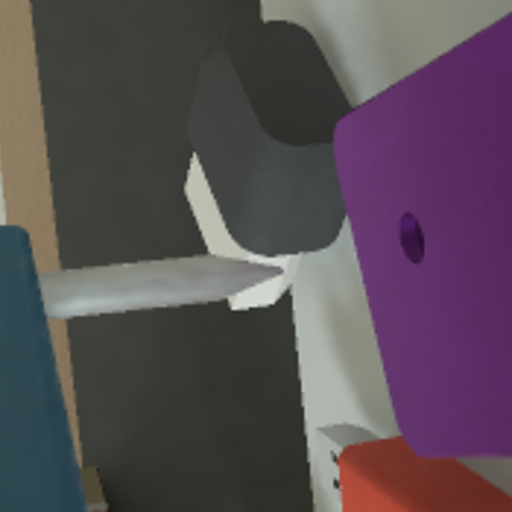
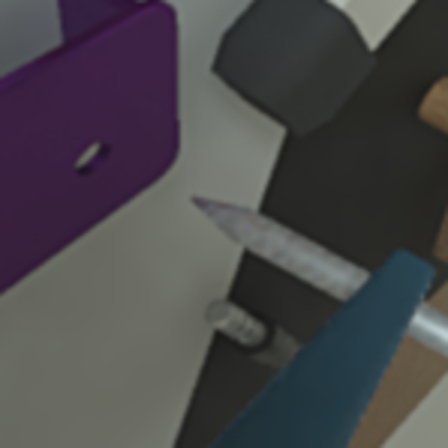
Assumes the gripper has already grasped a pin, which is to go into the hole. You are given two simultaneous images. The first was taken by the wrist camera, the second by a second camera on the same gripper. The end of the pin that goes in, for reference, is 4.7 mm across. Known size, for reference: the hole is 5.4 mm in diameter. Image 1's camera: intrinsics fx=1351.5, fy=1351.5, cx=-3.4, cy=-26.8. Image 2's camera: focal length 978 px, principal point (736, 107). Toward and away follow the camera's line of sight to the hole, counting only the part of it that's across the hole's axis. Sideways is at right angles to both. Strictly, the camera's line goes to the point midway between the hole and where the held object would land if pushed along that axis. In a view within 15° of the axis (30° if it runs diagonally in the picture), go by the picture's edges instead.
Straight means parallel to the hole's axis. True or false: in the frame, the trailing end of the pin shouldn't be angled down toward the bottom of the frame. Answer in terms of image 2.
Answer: False

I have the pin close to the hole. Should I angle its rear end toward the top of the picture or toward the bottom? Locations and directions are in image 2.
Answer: Bottom

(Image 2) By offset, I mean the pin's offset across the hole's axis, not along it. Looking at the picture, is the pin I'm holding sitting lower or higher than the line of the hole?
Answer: higher

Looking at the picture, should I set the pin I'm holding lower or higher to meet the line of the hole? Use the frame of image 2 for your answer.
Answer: lower

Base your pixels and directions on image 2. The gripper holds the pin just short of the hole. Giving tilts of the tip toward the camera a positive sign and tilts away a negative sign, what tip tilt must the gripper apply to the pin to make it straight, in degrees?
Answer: -5°

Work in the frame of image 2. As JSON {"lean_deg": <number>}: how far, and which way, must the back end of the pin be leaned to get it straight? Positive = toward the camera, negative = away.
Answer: {"lean_deg": 5}

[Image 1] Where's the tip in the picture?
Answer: (282, 270)

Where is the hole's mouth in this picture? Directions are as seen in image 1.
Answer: (411, 238)

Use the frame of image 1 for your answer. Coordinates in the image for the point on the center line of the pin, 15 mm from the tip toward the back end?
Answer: (139, 285)

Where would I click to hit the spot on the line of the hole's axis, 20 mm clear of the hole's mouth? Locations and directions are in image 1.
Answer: (230, 263)

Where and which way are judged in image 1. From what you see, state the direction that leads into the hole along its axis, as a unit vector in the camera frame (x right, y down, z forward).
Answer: [0.98, -0.09, 0.19]

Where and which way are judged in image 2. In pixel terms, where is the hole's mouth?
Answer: (94, 158)

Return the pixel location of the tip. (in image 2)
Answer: (192, 197)

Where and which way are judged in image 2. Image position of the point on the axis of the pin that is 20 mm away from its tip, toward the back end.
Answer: (324, 269)

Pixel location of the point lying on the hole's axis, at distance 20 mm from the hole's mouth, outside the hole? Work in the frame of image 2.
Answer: (216, 238)

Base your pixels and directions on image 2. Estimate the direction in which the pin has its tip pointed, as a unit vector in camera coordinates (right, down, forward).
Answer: [-0.86, -0.50, -0.06]

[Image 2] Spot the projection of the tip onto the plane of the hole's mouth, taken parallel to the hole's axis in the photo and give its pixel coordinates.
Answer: (108, 143)

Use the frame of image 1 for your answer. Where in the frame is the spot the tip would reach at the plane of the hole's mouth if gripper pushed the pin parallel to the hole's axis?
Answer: (404, 252)
